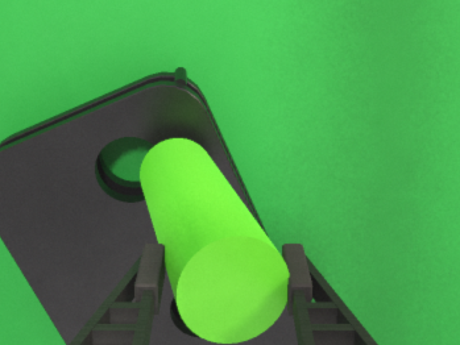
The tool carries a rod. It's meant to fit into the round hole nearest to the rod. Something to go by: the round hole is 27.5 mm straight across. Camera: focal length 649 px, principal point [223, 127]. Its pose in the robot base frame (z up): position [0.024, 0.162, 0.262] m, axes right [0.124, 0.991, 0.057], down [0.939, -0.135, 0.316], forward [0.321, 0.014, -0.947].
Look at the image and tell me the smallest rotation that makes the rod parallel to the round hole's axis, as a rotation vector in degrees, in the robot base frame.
[10, 4, 0]
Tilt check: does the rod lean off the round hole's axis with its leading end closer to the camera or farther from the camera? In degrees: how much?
Farther, 6.4°
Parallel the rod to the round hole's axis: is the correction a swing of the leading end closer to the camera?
Yes
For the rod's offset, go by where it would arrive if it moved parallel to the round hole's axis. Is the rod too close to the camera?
Yes.
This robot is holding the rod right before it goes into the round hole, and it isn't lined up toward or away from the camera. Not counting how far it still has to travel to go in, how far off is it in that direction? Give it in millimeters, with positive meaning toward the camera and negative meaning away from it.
+5.3 mm
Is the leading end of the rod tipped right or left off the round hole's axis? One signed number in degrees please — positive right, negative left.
-8.1
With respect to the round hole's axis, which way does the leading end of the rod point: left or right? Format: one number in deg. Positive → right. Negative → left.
-8.1
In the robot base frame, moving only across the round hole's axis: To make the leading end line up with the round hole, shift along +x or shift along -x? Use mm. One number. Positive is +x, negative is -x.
0.5
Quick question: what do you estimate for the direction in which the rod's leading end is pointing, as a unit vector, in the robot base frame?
[0.07, -0.17, -0.98]
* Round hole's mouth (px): [130, 170]
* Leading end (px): [176, 173]
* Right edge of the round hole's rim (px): [166, 174]
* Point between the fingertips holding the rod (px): [223, 257]
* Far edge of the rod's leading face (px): [172, 208]
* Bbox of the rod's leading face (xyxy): [139, 138, 212, 208]
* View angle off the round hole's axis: 22.6°
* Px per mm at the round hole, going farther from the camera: 2.4
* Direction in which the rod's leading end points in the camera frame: [-0.21, -0.22, 0.95]
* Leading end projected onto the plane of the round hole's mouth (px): [176, 162]
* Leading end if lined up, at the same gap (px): [128, 181]
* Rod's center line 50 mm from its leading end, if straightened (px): [174, 238]
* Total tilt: 10.4°
